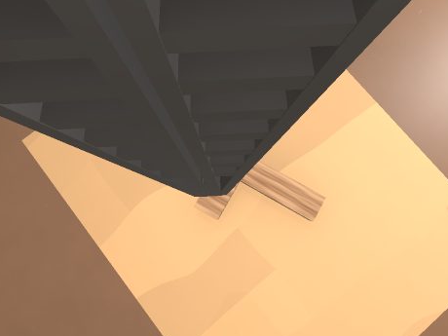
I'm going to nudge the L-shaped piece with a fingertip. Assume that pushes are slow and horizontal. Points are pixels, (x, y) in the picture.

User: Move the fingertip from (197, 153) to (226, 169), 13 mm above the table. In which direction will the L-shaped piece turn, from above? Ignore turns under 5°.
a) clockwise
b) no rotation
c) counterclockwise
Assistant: b
